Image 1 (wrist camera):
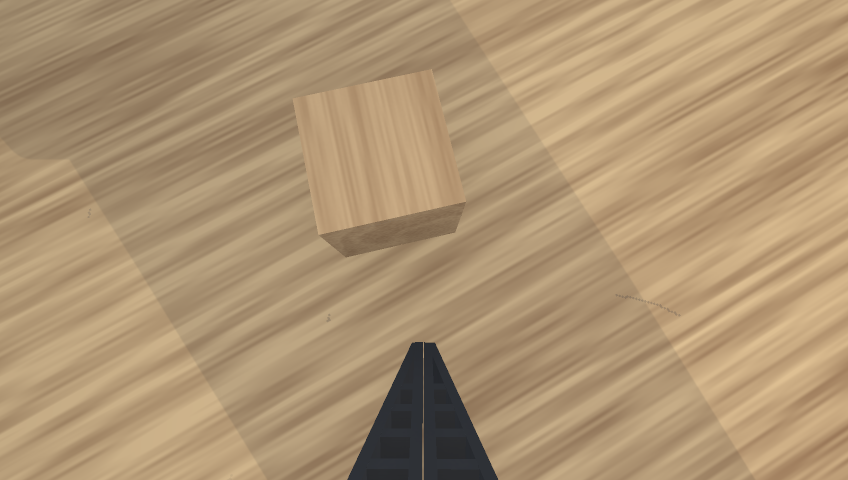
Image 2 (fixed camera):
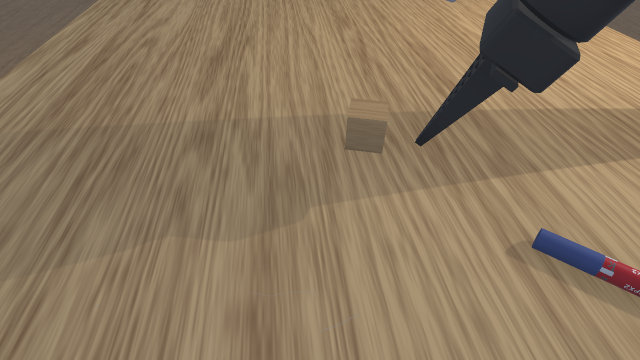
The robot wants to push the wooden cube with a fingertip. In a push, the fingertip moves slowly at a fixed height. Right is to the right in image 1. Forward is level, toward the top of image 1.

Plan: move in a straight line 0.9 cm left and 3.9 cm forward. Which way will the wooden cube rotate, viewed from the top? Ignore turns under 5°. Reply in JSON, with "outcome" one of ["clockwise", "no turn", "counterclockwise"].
{"outcome": "no turn"}
